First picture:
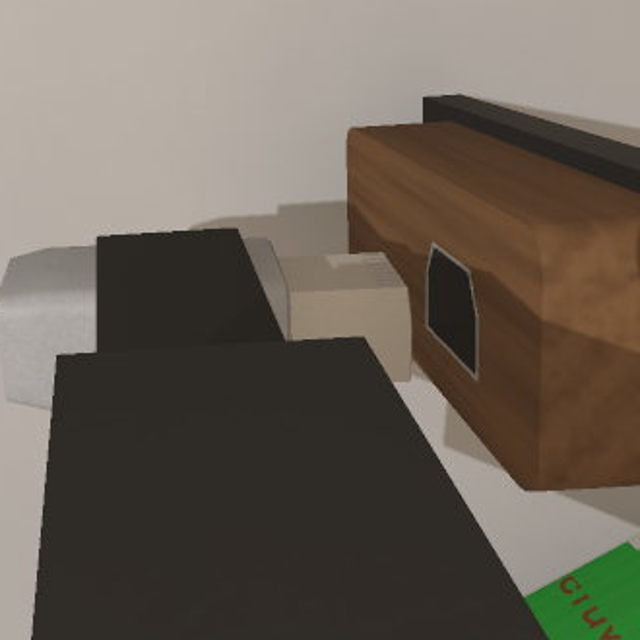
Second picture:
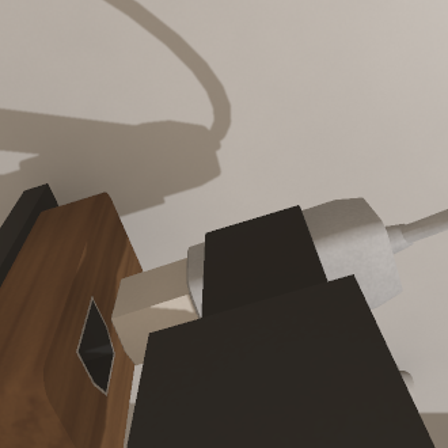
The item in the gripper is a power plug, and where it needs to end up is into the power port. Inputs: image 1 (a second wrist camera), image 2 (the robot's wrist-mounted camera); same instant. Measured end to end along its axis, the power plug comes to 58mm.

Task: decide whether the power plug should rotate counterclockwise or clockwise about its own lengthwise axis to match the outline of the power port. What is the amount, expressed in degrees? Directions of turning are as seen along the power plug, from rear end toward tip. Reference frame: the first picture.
6 degrees counterclockwise

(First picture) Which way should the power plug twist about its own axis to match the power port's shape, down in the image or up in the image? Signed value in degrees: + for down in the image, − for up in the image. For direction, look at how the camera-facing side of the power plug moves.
-6

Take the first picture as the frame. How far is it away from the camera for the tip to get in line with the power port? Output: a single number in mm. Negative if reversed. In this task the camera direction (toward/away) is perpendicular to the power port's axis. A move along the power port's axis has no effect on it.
-3.5

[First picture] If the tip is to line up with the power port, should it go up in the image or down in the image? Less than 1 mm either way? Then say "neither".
neither

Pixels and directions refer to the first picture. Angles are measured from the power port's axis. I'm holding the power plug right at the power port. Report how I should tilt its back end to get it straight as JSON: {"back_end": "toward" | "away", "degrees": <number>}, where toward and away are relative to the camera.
{"back_end": "toward", "degrees": 2}

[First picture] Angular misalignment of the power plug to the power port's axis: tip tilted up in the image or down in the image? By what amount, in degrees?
1 degree down
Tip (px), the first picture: [394, 310]
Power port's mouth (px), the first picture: [450, 304]
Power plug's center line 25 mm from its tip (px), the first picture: [226, 317]
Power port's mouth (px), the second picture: [98, 348]
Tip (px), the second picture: [126, 324]
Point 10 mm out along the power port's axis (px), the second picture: [141, 336]
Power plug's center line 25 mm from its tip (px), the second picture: [235, 289]
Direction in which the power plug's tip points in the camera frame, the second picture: [-0.95, 0.31, 0.04]
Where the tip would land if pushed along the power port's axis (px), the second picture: [97, 332]
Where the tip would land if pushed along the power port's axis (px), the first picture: [441, 307]
